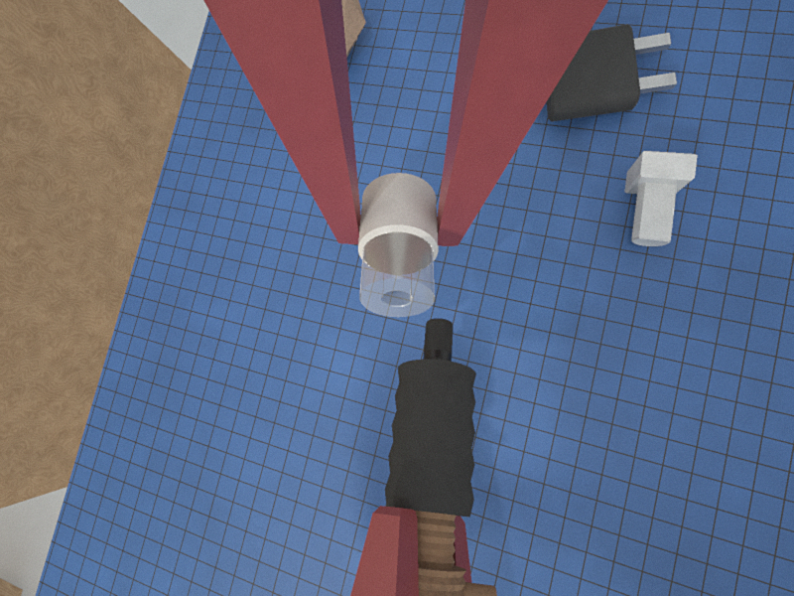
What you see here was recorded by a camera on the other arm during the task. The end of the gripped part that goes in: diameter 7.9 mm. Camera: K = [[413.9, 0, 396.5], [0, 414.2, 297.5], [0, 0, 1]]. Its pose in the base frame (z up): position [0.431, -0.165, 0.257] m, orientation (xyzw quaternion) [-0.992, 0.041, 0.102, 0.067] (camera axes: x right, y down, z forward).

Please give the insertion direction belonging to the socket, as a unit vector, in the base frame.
[0.00, 0.92, -0.39]
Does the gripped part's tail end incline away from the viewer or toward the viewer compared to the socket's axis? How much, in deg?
Away, 3°
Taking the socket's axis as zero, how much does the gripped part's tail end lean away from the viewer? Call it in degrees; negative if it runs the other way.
3
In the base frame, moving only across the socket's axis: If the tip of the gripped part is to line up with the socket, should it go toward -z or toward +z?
+z
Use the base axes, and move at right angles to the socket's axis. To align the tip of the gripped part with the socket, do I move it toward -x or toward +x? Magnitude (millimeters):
-x, 10.7 mm
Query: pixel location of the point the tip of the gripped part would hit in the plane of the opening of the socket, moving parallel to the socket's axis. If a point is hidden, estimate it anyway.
(439, 310)
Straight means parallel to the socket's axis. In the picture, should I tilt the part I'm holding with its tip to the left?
Yes
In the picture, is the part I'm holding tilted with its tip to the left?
No
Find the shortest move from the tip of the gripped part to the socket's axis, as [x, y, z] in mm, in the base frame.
[-10.7, 3.3, 7.7]
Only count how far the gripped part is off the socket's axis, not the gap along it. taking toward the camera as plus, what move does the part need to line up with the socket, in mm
+6.4 mm
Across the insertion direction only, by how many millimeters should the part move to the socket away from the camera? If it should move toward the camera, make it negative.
-6.4 mm
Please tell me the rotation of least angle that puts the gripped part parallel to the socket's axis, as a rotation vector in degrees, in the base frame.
[-2, 2, 5]
